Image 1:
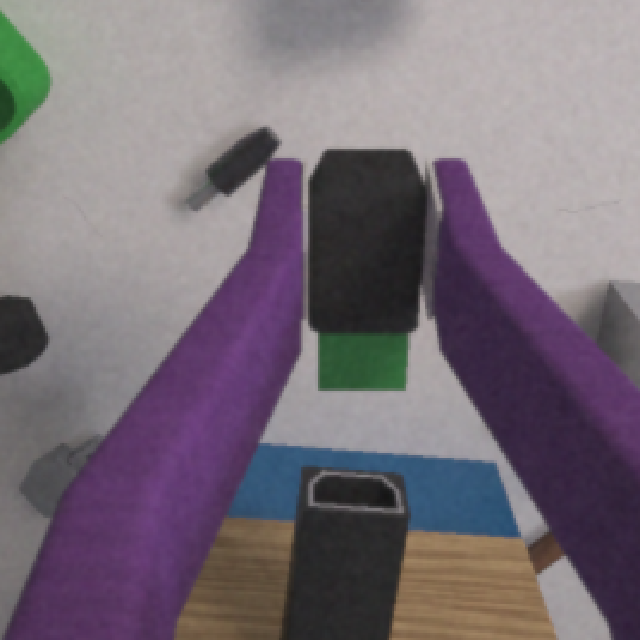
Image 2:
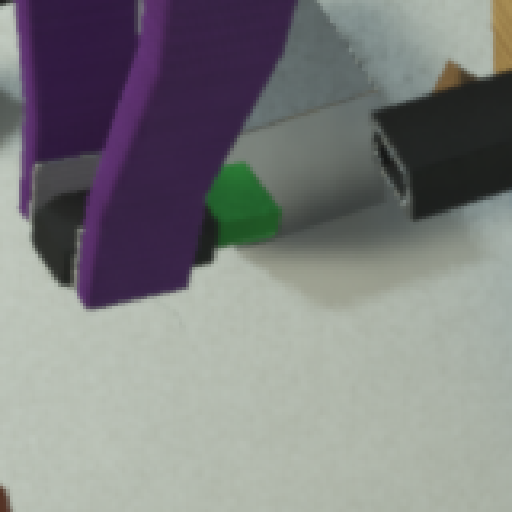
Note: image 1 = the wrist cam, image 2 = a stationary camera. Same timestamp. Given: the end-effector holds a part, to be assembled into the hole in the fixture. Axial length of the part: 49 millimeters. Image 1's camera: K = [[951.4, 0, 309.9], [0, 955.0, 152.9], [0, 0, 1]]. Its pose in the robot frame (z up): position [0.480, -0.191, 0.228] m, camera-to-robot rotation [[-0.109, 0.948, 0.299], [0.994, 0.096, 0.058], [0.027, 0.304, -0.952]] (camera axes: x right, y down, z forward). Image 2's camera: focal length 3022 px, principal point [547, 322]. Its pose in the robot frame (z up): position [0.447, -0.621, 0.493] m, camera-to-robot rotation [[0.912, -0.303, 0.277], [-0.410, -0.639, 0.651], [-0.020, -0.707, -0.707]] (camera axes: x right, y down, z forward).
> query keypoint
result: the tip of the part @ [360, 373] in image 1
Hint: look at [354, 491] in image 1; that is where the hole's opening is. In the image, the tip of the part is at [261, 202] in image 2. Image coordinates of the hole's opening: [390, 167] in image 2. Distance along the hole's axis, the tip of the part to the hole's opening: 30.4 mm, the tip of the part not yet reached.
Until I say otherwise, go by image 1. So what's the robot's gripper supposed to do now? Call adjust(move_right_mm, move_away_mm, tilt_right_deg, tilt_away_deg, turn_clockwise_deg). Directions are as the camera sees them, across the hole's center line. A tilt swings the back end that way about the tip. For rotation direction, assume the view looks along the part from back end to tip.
adjust(2.2, 4.5, 4, 14, -1)

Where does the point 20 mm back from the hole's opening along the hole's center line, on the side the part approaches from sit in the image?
[366, 408]

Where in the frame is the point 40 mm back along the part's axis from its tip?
[366, 204]

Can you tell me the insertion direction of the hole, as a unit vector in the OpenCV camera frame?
[-0.11, 0.95, 0.30]

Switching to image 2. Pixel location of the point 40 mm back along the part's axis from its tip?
[87, 240]

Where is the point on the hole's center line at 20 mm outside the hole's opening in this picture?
[303, 194]

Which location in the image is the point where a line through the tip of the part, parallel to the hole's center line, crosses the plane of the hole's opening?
[394, 161]

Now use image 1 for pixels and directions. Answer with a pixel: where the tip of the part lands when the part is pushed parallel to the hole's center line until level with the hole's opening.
[342, 502]
